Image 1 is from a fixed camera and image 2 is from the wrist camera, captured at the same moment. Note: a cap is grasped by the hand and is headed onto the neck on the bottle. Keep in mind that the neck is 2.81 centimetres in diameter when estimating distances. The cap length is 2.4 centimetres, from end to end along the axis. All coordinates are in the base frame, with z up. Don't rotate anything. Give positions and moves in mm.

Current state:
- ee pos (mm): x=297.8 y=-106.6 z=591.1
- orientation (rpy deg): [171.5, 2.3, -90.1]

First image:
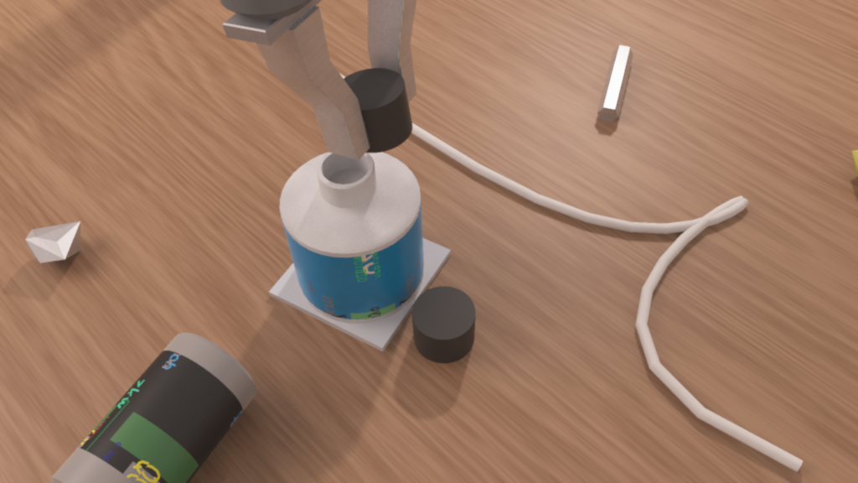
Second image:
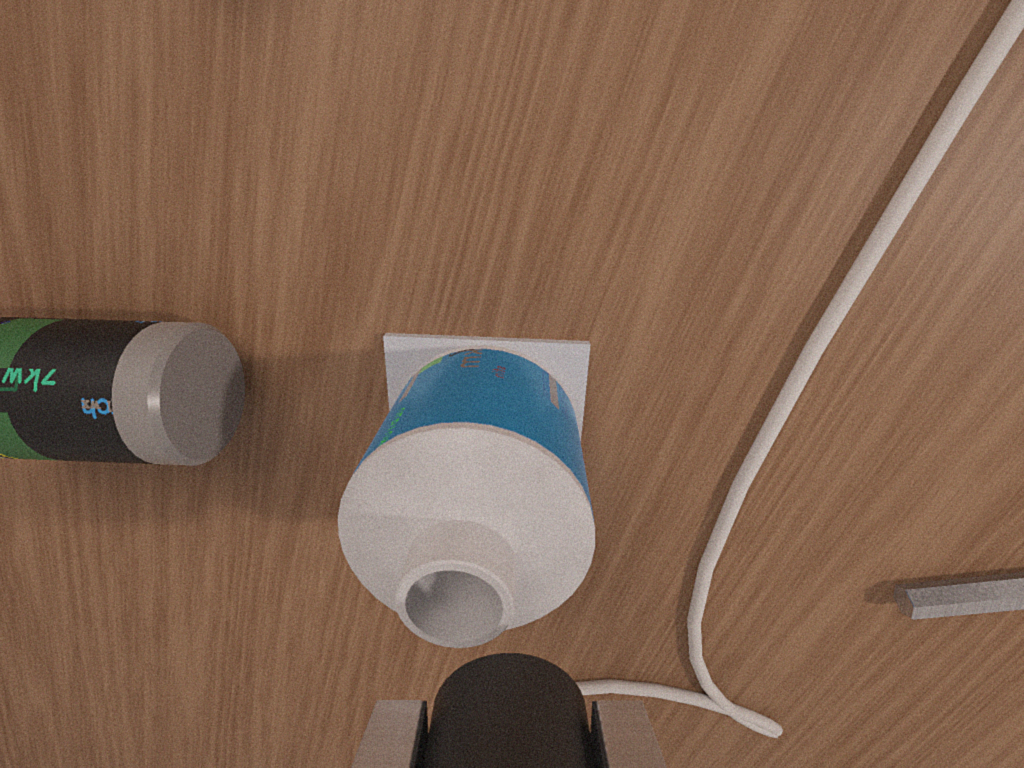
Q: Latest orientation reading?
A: [171.5, 2.3, -90.1]
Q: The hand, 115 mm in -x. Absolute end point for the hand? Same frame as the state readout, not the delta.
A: x=182.8 y=-106.6 z=591.1
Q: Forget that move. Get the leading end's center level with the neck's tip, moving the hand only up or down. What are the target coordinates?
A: x=297.8 y=-106.6 z=574.7
